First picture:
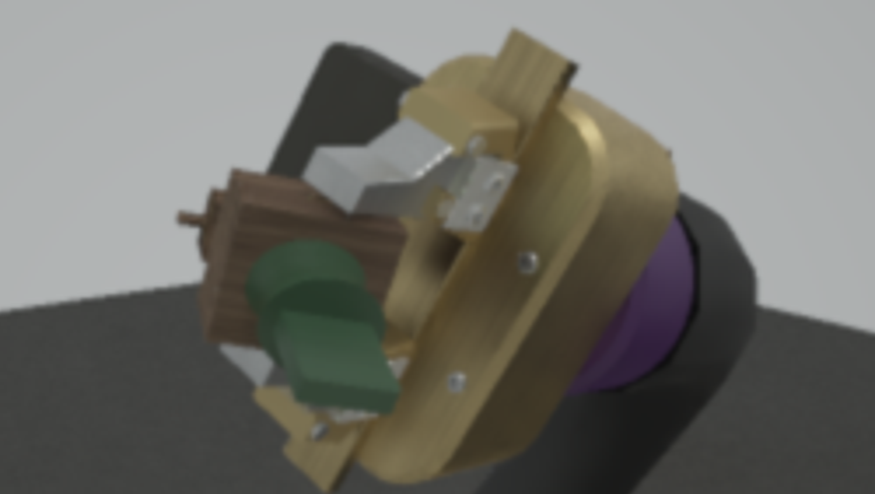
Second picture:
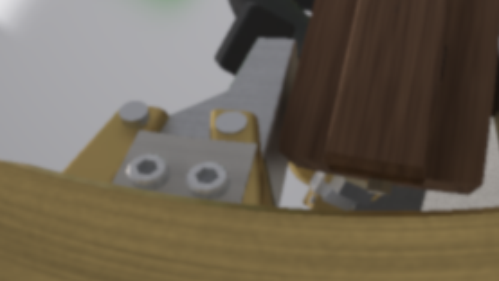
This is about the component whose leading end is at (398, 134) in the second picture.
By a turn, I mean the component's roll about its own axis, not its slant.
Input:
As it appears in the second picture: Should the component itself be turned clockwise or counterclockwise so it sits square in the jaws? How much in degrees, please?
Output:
10 degrees counterclockwise

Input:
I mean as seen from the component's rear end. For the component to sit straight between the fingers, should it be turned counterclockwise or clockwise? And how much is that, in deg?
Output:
10 degrees counterclockwise

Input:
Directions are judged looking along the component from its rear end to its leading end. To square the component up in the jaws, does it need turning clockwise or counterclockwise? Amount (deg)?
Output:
10 degrees counterclockwise
